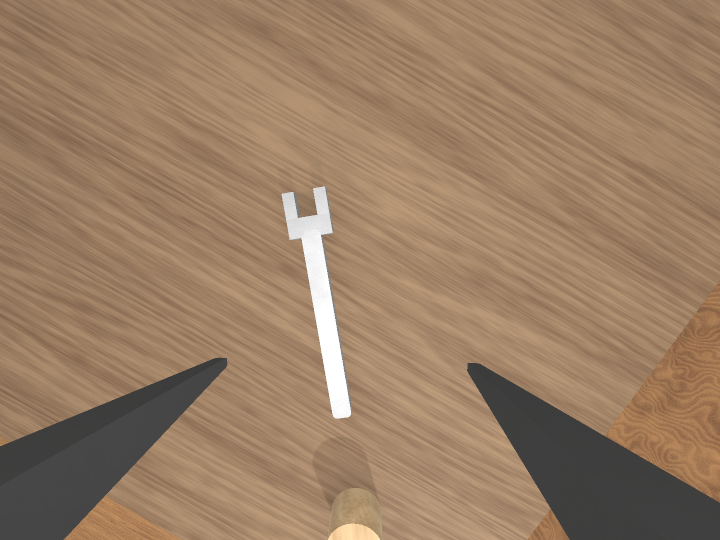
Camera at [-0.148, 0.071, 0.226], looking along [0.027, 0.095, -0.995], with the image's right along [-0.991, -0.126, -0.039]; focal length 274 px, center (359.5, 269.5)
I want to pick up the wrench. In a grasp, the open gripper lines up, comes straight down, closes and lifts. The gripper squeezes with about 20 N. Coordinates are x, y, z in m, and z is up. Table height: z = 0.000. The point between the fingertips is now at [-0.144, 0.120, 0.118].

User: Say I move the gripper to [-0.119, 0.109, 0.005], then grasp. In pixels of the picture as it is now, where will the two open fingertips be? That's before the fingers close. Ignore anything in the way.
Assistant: [270, 286] and [390, 287]

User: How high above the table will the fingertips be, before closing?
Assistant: 0.005 m

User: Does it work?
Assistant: Yes
